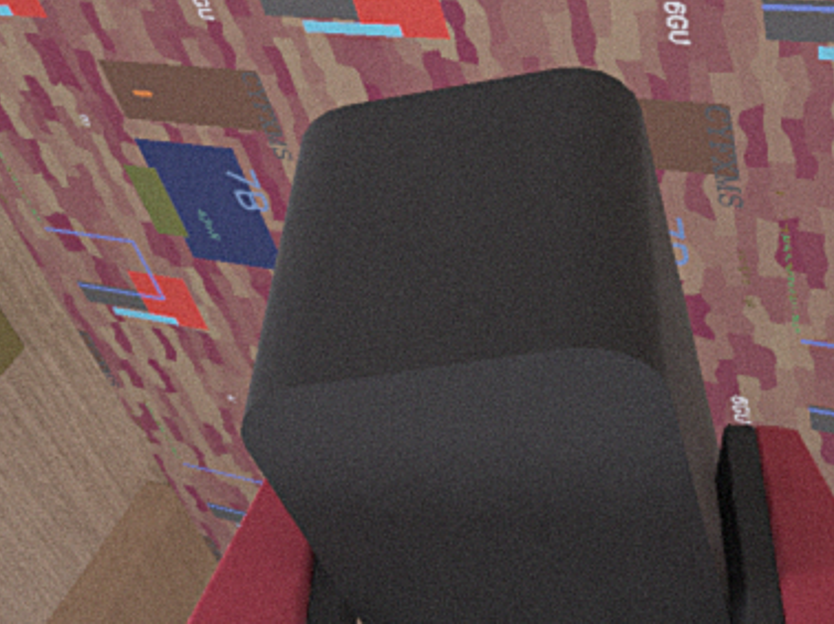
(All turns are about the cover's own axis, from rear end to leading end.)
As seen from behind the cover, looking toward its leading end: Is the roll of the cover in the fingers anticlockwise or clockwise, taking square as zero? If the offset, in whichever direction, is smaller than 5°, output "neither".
Anticlockwise
